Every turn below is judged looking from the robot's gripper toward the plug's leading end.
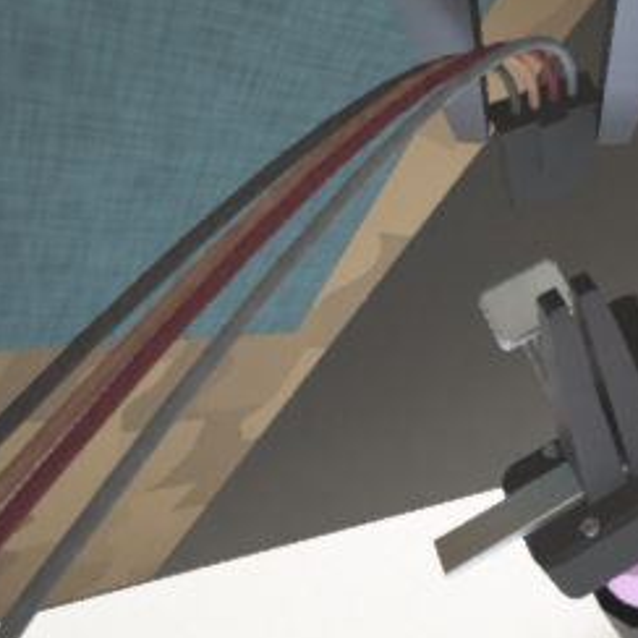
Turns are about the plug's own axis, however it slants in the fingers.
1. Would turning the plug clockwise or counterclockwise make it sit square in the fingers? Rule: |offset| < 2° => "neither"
Clockwise
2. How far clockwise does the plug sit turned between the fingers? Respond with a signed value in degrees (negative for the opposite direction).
-23
